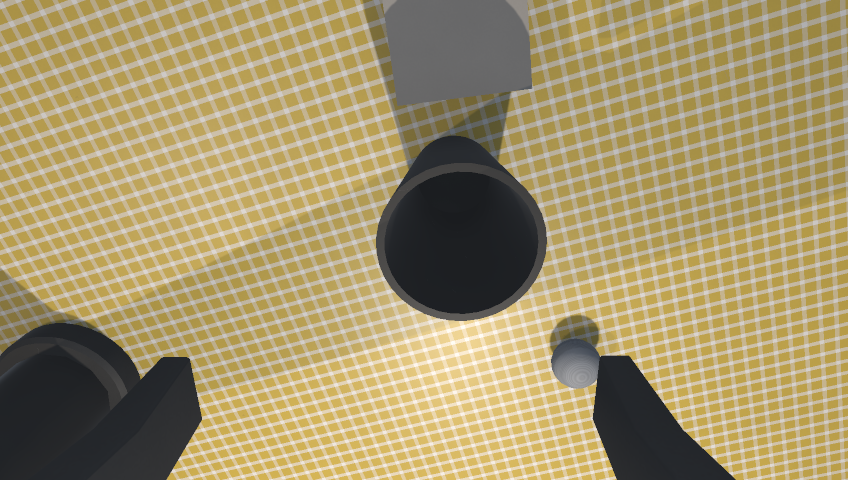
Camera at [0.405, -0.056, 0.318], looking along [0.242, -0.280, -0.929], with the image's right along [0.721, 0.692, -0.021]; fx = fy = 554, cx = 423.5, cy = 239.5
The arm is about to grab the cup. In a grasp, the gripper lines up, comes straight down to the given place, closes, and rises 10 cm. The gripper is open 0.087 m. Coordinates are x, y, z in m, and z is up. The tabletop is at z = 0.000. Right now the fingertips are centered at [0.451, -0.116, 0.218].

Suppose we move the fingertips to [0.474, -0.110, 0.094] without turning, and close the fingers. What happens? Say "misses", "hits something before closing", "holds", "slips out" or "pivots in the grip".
holds

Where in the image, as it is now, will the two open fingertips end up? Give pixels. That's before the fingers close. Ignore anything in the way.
[362, 235] and [563, 233]

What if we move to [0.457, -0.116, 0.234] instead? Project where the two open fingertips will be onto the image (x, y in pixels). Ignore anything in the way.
[190, 459] and [640, 460]

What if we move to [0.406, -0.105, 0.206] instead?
[78, 202] and [485, 198]

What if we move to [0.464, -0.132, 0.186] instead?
[247, 381] and [551, 380]

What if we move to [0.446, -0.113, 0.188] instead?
[232, 304] and [562, 302]

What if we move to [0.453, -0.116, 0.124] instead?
[301, 239] and [532, 237]

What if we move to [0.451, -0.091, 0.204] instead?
[282, 288] and [663, 285]

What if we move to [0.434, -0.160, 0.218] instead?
[27, 459] and [398, 459]
